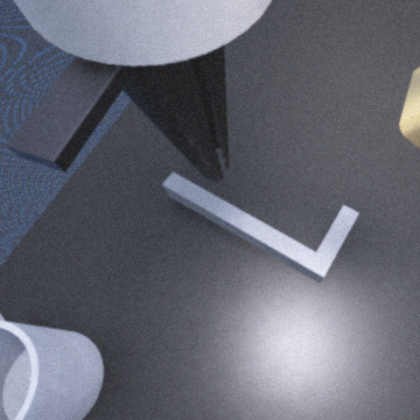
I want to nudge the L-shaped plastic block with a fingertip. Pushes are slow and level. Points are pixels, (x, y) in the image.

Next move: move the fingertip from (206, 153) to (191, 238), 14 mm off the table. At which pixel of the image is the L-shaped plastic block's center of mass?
(266, 229)

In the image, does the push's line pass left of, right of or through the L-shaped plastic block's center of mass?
Left of it

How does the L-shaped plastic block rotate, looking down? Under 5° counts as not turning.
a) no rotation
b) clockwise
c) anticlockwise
c
